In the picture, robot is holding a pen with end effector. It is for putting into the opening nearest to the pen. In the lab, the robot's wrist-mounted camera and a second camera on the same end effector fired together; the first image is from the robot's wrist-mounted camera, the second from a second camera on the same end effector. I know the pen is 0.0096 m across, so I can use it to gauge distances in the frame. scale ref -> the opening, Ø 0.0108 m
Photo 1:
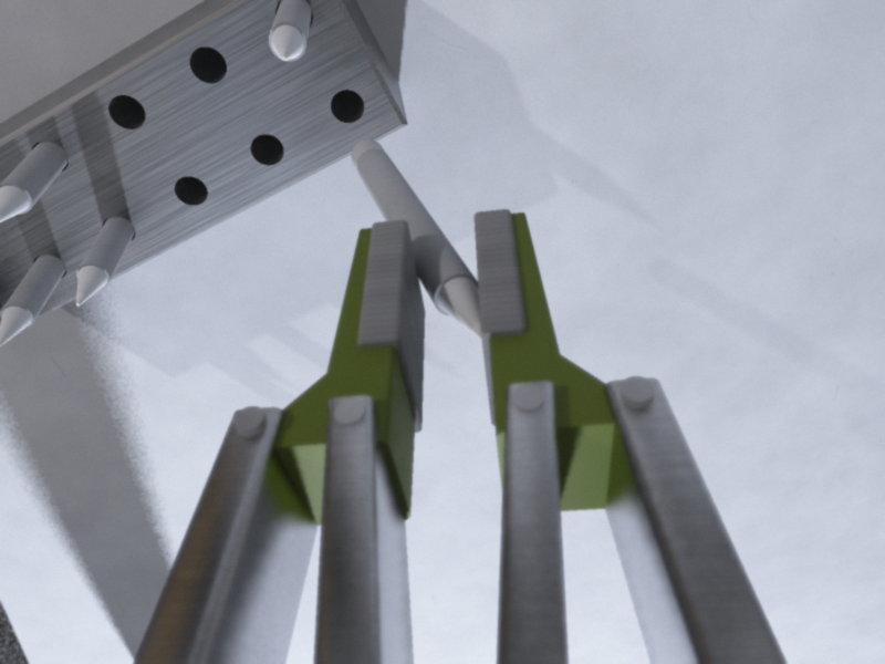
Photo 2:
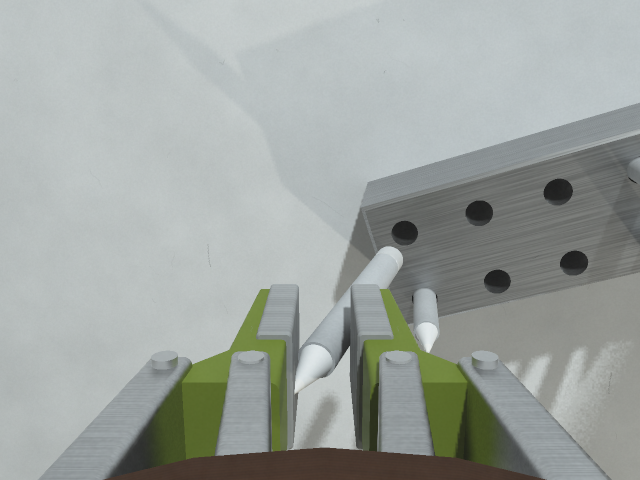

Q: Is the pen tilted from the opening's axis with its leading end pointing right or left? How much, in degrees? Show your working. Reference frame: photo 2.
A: Leading end at (390, 258)
50 mm back along its center line: (347, 317)
If it were straight, that would be at (384, 323)
The difference has a component of 38.0 px left
At about 3.64 px/mm, that's 38.0 / 3.64 = 10.4 mm
Its rear end leans asin(10.4 / 50) = 12° that way, so its leading end points right
Answer: Right, 12°
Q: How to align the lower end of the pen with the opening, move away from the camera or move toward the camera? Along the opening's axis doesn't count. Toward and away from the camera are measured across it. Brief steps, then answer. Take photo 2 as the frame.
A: Photo 2: leading end at (390, 258), opening at (404, 233)
Photo 1: leading end at (366, 154), opening at (347, 106)
Let g be the gap along the axis, d the offset away from photo 2's camera, and s the offset to the right in photo 2
s ≈ -4.9 mm
In photo 2 it looks 9.0 mm out along the axis: 0.32 g + 0.95 d + 0.03 s = 9.0
In photo 1 it looks 12.8 mm out along the axis: 0.33 g - 0.93 d + 0.17 s = 12.8
Solving: g = 35.1 mm, d = -2.2 mm
Answer: Away
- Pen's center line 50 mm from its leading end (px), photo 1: (419, 237)
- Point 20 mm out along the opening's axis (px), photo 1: (347, 129)
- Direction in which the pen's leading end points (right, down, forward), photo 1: [-0.32, -0.56, 0.76]
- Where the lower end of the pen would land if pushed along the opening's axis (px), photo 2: (393, 227)
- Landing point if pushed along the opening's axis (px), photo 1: (363, 111)
